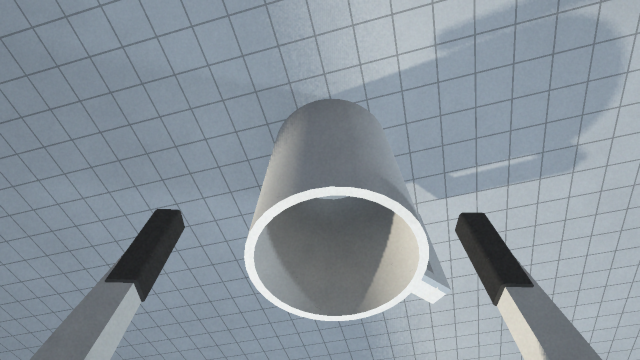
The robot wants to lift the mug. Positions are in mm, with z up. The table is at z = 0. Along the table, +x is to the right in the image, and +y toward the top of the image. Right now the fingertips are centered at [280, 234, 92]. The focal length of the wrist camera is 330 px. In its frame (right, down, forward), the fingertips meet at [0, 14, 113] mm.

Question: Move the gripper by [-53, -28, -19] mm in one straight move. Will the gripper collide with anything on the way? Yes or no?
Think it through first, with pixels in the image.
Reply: Path of the gripper's tip: [319, 220] to [199, 241]
Height above the table: 92 mm to 73 mm
After 10 mm, a finger hits the mug at [426, 237].
Answer: Yes
